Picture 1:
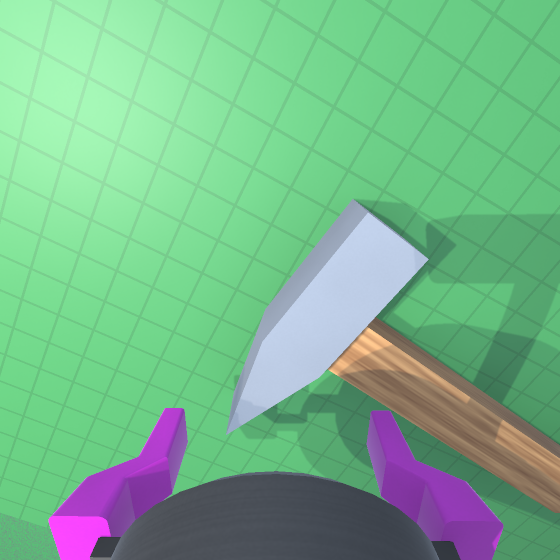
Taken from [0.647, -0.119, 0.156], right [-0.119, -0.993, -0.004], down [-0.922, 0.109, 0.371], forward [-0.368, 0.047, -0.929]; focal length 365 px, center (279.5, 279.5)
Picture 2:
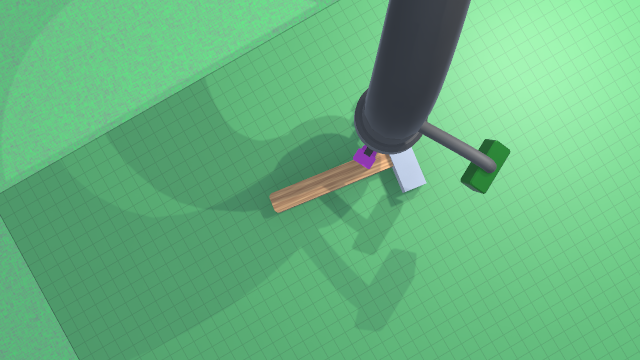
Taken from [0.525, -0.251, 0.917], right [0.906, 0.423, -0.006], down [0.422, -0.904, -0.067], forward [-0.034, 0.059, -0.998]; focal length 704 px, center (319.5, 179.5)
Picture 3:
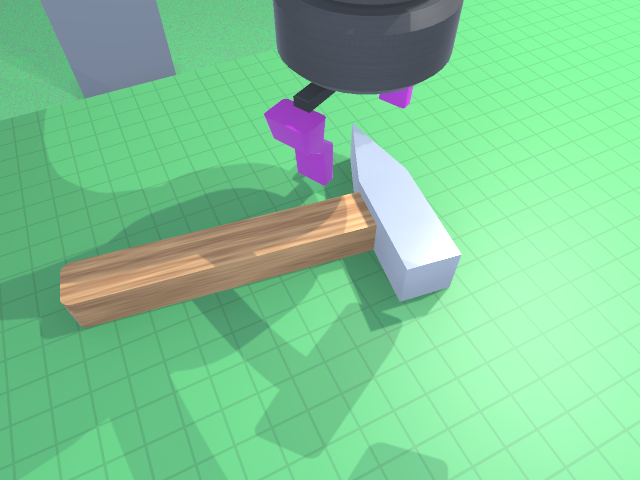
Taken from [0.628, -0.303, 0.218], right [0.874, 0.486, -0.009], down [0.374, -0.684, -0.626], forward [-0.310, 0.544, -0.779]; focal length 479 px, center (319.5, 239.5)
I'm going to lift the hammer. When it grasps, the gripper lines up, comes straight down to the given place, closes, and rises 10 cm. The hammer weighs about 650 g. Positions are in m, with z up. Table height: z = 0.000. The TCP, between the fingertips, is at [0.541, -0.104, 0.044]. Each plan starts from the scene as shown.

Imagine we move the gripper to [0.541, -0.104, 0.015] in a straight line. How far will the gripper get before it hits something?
About 0.023 m

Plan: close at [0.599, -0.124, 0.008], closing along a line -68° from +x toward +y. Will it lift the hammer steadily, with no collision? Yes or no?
No

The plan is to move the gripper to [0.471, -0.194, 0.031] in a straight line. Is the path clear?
Yes

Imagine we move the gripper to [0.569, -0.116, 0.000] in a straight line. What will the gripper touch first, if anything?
The hammer

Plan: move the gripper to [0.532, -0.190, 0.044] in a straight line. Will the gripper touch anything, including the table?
No.

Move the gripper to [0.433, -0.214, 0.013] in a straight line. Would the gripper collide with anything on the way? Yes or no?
Yes
